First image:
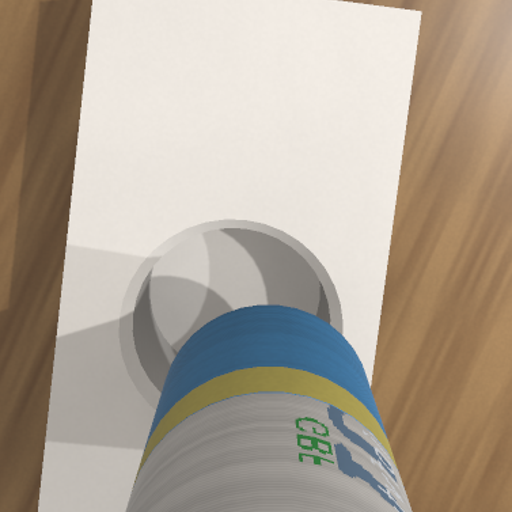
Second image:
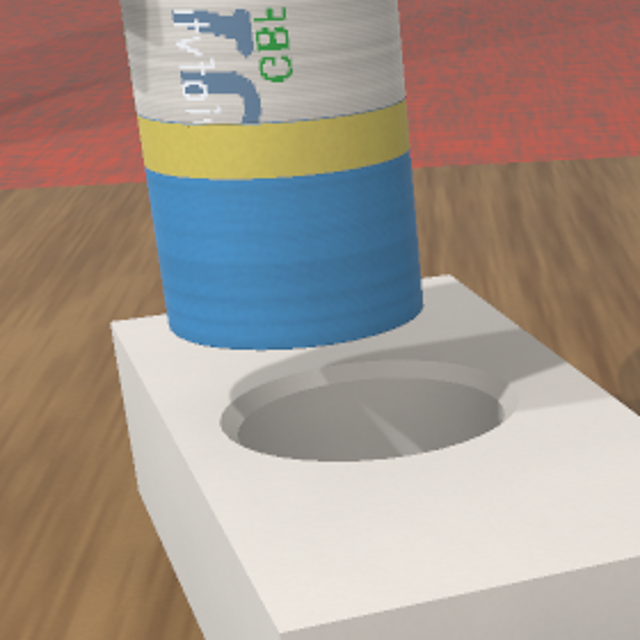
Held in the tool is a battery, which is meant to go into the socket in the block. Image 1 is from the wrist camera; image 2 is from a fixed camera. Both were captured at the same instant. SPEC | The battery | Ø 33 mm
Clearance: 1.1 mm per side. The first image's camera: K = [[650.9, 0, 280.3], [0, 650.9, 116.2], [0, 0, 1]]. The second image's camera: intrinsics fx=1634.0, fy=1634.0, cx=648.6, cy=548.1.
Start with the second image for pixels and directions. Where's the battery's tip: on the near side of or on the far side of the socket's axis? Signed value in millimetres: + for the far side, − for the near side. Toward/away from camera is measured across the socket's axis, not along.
5.1

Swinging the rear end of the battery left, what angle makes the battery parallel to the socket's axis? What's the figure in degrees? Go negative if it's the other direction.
0

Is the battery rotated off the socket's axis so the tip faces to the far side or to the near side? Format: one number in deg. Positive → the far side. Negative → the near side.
-1

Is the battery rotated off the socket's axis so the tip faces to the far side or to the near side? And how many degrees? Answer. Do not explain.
1° to the near side

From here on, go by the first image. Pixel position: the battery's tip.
(266, 404)

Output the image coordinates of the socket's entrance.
(231, 329)

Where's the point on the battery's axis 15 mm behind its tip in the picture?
(267, 462)

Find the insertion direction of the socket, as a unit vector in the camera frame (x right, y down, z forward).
[-0.04, -0.06, 1.00]

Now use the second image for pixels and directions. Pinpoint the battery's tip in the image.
(298, 315)

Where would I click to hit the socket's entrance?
(371, 406)

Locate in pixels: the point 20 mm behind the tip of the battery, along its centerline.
(280, 162)

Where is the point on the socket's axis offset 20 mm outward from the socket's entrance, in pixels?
(356, 259)

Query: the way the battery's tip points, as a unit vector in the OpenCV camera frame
[0.03, 0.92, 0.40]

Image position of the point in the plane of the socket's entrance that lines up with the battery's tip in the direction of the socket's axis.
(308, 399)

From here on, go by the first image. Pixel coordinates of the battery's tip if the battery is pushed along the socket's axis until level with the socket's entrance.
(265, 371)
